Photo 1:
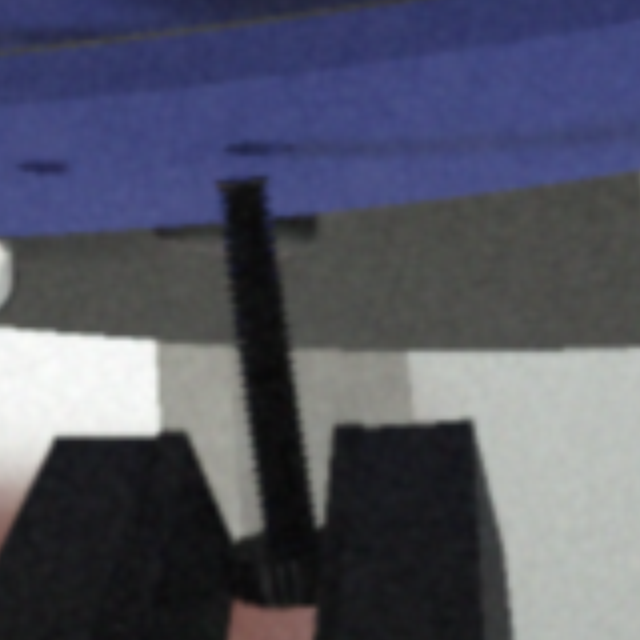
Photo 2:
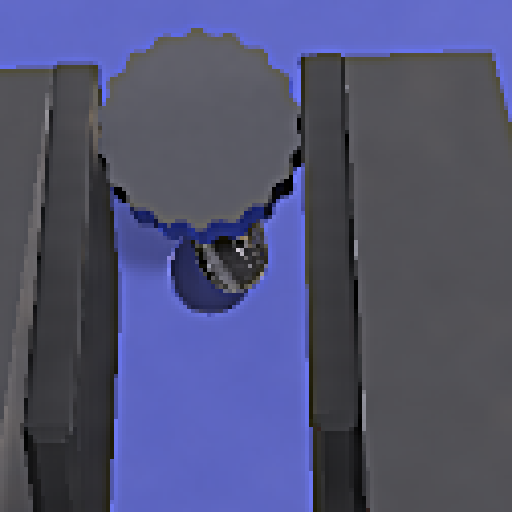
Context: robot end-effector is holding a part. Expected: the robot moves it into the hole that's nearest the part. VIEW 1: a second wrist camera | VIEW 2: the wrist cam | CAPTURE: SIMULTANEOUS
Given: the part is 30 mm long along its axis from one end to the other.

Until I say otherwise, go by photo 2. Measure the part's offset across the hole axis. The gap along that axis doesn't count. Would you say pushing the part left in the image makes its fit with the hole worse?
No

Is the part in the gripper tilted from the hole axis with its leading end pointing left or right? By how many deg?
1 degree right

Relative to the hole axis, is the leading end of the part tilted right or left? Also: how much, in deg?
1 degree right

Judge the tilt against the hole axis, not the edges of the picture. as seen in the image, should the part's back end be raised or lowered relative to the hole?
it should be lowered.

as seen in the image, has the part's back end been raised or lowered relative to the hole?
it's been raised.

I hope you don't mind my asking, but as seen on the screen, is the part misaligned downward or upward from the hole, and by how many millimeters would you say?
Upward, 0.8 mm

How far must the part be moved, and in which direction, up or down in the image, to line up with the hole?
0.8 mm down

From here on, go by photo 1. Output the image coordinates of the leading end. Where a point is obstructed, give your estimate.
(241, 178)

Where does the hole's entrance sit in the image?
(259, 148)

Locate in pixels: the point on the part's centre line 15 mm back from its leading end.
(270, 391)

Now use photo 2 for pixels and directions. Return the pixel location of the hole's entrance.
(210, 271)

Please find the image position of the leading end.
(234, 258)

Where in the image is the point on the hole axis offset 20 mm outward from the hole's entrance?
(192, 285)

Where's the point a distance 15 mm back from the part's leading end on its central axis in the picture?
(217, 198)

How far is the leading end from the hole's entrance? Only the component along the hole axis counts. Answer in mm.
1.9 mm

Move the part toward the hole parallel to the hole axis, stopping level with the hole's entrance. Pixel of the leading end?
(235, 257)

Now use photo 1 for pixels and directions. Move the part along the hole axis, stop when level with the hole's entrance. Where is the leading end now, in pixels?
(240, 152)
